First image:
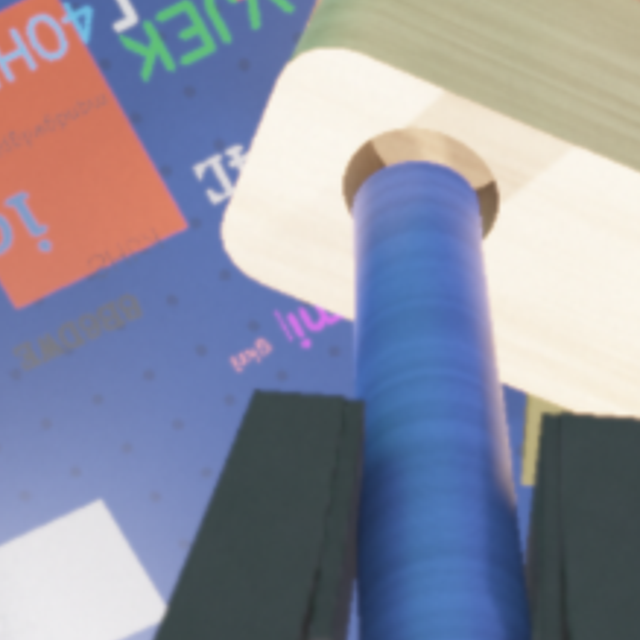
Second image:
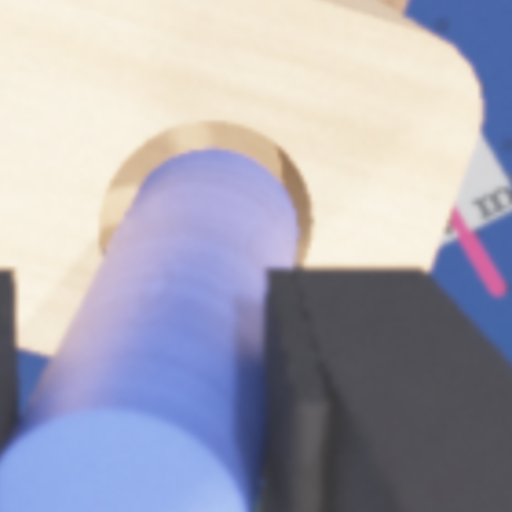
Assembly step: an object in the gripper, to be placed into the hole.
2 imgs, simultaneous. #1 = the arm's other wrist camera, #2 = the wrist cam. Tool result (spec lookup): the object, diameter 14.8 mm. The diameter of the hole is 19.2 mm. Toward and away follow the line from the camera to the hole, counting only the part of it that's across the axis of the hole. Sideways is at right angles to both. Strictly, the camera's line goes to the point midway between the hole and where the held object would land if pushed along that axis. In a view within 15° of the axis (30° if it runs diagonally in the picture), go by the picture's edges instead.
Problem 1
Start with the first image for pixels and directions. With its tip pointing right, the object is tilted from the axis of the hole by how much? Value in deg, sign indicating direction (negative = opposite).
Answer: -13

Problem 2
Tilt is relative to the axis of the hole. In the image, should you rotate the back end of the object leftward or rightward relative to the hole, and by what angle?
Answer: Leftward, 13°

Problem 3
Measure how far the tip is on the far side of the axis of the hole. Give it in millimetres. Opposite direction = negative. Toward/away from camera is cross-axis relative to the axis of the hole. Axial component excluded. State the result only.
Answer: 0.3

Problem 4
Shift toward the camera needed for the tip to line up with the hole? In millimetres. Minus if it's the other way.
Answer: 0.3
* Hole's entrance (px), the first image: (420,195)
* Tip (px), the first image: (415,212)
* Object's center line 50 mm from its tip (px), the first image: (438,544)
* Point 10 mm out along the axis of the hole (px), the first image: (403,245)
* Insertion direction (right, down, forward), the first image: [0.13, -0.49, 0.86]
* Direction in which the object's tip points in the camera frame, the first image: [-0.10, -0.51, 0.85]
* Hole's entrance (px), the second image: (206,227)
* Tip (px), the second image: (211,232)
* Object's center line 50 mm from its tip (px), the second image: (147,431)
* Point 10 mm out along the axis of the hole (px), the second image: (224,258)
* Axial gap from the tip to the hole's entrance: 2.9 mm
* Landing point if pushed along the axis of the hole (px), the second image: (206,224)
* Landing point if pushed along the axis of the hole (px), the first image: (420,198)

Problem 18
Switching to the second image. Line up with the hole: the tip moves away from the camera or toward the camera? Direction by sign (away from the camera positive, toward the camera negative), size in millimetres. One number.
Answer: 0.3

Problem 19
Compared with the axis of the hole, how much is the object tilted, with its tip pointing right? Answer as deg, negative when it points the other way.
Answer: 11
